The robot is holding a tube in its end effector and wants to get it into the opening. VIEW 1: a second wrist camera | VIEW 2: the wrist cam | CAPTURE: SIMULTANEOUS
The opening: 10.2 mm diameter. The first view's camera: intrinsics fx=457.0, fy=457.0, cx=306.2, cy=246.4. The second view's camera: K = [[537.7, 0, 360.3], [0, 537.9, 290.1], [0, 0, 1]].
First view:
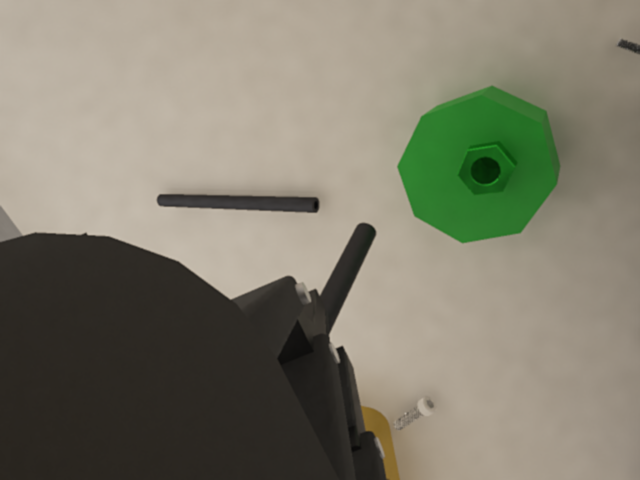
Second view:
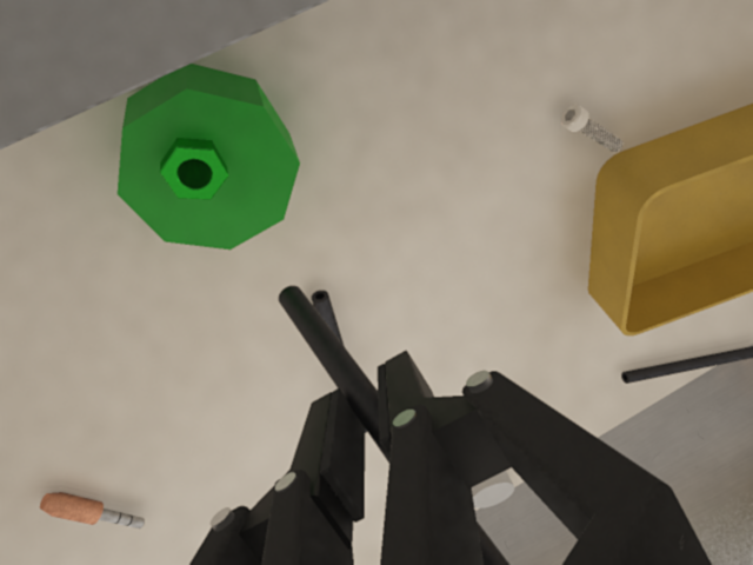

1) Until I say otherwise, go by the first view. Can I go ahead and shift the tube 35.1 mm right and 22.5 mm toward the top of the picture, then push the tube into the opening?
Not yet. Tilt the tube's rear end 5 degrees left and 14 degrees toward the top of the picture, pivoting on its leading end. Then make that move, and slide it straight in.
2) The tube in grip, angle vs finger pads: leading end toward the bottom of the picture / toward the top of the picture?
up
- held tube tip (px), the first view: x=366, y=231
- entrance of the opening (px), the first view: x=484, y=171
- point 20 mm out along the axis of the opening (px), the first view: x=473, y=189
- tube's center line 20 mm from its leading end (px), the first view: x=348, y=266
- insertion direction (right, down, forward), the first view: [0.48, -0.42, 0.77]
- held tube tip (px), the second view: x=290, y=296
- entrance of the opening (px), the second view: x=194, y=174
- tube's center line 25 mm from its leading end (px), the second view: x=322, y=341
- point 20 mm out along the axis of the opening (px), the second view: x=196, y=209
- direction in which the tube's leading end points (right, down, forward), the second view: [-0.47, -0.52, 0.71]
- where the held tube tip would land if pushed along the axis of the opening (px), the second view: x=280, y=254
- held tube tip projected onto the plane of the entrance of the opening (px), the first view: x=386, y=209
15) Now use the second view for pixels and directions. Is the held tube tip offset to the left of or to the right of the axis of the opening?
right
